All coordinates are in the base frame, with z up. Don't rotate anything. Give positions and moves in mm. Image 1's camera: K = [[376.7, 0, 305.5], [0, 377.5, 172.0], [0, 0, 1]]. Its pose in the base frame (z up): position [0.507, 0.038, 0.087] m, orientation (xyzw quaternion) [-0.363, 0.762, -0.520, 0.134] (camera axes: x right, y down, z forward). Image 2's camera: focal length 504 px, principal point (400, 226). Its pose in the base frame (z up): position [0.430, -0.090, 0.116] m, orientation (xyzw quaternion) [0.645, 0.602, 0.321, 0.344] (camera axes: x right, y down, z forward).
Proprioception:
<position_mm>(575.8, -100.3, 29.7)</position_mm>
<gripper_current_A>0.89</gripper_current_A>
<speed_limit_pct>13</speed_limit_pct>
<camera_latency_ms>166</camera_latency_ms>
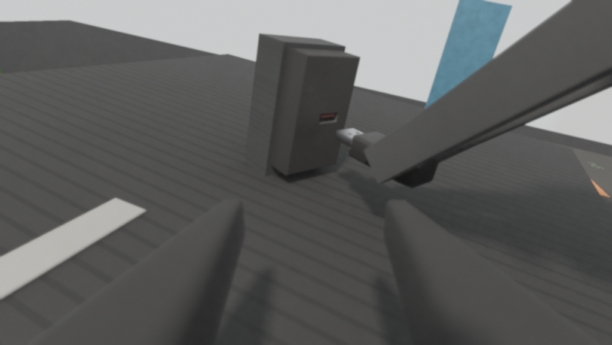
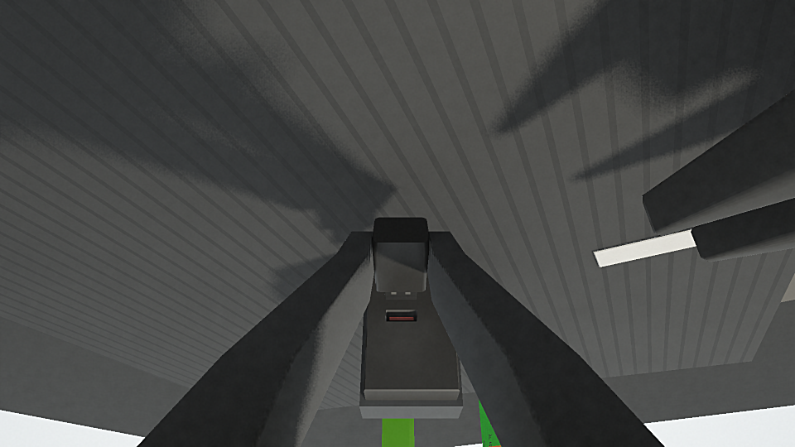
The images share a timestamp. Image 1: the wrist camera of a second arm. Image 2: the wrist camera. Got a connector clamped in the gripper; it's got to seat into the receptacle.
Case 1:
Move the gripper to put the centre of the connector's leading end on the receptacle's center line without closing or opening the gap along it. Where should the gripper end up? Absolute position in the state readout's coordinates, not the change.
(575.8, -100.0, 33.5)

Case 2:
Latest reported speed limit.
13%

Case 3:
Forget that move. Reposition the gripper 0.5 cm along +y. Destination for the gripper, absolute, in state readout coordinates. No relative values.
(575.8, -95.3, 29.7)
